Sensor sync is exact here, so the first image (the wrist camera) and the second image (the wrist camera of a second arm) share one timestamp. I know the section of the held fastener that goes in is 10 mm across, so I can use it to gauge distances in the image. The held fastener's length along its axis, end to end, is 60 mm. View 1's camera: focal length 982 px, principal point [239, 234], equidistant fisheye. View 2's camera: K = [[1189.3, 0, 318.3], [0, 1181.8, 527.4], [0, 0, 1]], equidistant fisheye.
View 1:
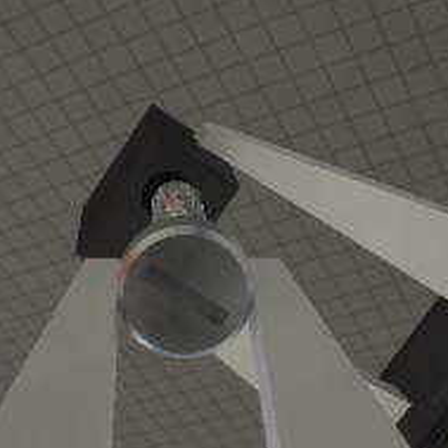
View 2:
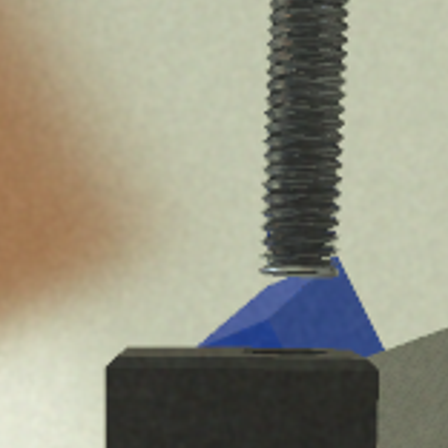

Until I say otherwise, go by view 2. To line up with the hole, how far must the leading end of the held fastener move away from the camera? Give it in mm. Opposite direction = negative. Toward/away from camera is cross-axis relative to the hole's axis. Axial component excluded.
0.7

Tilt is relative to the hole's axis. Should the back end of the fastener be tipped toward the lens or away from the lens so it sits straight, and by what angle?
Toward the lens, 3.0°

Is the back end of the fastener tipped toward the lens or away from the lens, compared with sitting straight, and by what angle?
Away from the lens, 3.0°

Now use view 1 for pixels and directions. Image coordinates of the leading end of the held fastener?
[176, 204]

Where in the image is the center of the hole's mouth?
[167, 196]

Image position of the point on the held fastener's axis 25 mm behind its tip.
[179, 234]

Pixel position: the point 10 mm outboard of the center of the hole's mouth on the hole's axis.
[170, 208]

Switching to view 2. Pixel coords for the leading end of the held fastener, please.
[298, 275]

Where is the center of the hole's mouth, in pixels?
[286, 351]

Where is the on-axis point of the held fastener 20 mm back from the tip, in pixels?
[304, 114]

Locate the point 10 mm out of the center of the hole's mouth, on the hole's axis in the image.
[287, 270]

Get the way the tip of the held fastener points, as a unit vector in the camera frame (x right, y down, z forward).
[-0.04, 0.99, 0.16]

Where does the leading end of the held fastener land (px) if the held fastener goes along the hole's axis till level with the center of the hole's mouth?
[296, 352]

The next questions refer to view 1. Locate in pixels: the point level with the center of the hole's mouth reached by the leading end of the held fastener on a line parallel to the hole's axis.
[174, 193]

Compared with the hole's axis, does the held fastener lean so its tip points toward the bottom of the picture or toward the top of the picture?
down

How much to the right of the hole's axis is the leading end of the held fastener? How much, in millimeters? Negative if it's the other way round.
1.4

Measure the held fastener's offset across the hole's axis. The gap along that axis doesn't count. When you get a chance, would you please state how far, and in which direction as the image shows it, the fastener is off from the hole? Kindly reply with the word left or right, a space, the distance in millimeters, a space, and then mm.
right 1.4 mm
